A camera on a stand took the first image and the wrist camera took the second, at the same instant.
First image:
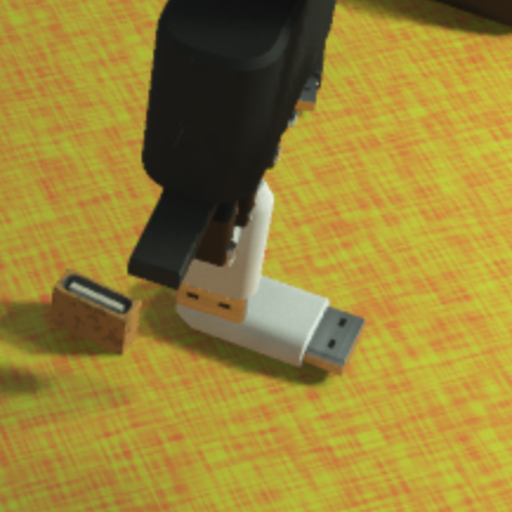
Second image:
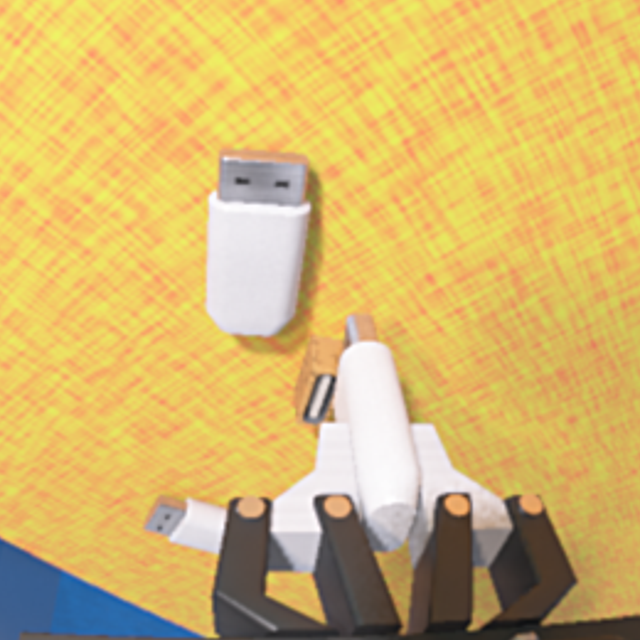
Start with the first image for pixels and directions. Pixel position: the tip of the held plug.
(210, 305)
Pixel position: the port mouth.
(97, 294)
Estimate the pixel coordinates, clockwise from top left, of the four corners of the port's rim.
(70, 271), (135, 301), (124, 316), (58, 286)
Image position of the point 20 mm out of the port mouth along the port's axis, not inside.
(102, 245)
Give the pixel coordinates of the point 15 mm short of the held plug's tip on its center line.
(216, 269)
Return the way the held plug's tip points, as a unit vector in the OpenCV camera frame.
[-0.05, 0.69, 0.72]
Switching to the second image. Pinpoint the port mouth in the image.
(320, 400)
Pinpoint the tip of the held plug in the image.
(355, 347)
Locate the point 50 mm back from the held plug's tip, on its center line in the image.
(386, 521)
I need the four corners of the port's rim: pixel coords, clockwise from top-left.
(317, 372), (341, 376), (322, 425), (300, 422)
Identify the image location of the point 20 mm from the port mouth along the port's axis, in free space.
(324, 452)
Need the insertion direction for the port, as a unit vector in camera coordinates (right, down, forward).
[0.02, -0.79, 0.61]
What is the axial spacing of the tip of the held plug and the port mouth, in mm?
14.7 mm
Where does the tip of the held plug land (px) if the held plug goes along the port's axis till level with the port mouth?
(349, 309)
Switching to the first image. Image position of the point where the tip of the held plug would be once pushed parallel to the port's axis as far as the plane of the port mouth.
(204, 341)
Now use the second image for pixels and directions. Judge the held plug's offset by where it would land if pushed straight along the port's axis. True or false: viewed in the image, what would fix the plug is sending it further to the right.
False
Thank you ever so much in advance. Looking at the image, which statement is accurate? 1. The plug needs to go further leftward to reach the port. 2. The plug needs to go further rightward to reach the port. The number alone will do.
1
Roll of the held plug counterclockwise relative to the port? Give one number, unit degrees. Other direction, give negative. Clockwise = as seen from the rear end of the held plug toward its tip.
9.0
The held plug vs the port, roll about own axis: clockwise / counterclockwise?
Counterclockwise
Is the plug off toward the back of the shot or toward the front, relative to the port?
Toward the front
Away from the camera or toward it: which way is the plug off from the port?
toward
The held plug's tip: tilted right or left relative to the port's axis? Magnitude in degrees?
Left, 1.7°
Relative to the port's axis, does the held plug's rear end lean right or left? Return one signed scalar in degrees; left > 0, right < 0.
-1.7
